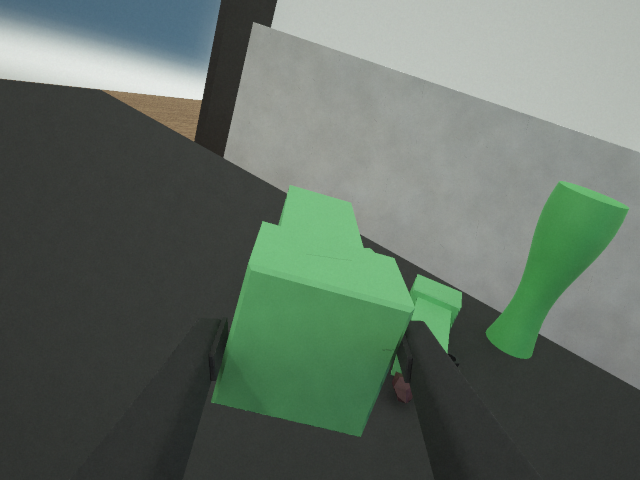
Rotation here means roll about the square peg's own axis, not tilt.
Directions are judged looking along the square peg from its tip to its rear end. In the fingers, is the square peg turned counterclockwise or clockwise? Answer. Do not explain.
Counterclockwise
